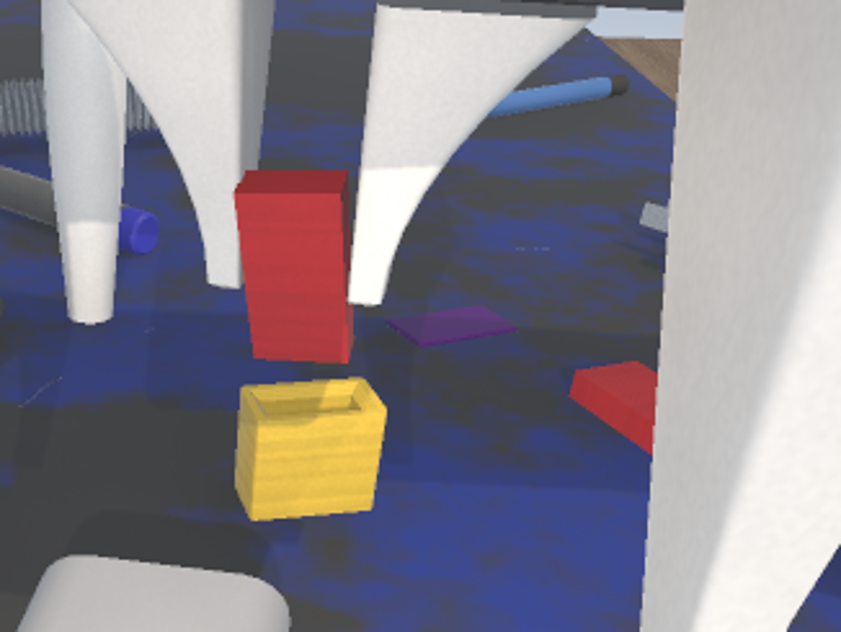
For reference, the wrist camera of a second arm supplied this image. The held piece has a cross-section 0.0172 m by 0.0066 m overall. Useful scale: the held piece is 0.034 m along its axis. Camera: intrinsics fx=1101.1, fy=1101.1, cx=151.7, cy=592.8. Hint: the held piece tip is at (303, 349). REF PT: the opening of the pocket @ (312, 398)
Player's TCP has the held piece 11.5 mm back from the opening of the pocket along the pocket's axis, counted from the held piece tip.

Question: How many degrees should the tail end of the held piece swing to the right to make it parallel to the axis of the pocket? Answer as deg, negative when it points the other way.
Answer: 8.1
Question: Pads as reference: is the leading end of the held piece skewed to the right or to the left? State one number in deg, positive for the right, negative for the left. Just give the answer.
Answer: 5.8
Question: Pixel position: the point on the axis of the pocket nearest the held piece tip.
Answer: (319, 342)
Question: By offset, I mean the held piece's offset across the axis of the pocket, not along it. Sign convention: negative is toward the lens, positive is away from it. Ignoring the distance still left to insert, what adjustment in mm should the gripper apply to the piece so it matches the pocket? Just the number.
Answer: 3.3
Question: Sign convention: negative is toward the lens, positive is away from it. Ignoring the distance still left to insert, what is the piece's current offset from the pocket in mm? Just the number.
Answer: -3.3
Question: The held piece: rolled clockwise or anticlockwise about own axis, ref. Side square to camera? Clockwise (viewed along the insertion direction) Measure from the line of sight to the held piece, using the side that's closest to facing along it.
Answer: Clockwise
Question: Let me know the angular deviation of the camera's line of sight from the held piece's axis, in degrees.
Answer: 50.5
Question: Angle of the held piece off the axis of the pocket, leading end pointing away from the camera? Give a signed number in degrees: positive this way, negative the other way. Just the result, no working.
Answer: 15.8
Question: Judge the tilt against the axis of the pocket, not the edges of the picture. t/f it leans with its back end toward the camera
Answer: true
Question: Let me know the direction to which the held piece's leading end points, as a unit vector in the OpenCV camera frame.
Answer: [0.17, 0.62, 0.77]
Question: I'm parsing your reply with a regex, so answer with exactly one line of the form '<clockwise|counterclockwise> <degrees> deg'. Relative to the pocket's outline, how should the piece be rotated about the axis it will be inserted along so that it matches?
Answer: counterclockwise 27.4 deg
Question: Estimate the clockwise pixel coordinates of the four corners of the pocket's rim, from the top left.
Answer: (260, 393), (352, 386), (365, 404), (271, 411)
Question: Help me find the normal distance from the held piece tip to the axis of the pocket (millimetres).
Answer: 4.2
